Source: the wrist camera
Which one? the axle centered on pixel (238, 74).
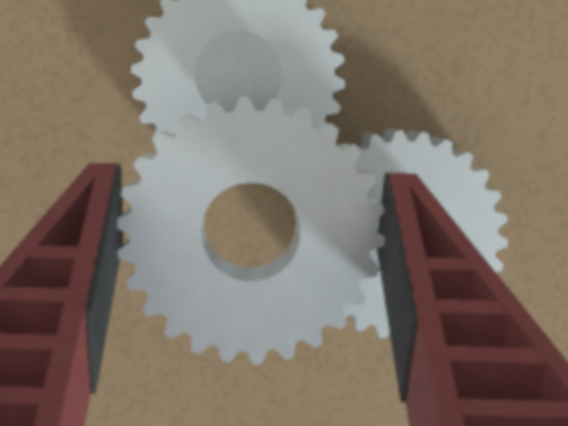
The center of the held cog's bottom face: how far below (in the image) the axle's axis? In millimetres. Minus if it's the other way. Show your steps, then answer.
Leading end at [249, 222], axle at [238, 74]
Gap along the axis ≈ 7.5 mm
Pushed straight on, it lands at [249, 216]
Its miss has a component of 142.2 px down in the image
Scale that way ≈ 6.34 px/mm
Offset = 142.2 / 6.34 = 22.4 mm
Answer: 22.4
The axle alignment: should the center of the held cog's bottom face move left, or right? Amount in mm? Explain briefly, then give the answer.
Leading end at [249, 222], axle at [238, 74]
Gap along the axis ≈ 7.5 mm
Pushed straight on, it lands at [249, 216]
Its miss has a component of 11.1 px right
Scale that way ≈ 6.34 px/mm
Offset = 11.1 / 6.34 = 1.8 mm
Answer: left, 1.8 mm
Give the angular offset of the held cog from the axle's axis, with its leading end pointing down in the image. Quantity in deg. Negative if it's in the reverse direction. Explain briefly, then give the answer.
Leading end at [249, 222]
10 mm back along its center line: [250, 229]
If it were straight, that would be at [250, 230]
The difference has a component of 0.7 px up in the image
At about 6.94 px/mm, that's 0.7 / 6.94 = 0.1 mm
Its back end leans asin(0.1 / 10) = 1° that way, so its leading end points down in the image
Answer: 1
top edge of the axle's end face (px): [238, 30]
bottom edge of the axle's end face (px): [238, 118]
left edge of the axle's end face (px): [194, 74]
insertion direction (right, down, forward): [-0.02, -0.10, 1.00]
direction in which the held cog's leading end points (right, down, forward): [-0.02, -0.09, 1.00]
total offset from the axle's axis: 22.5 mm
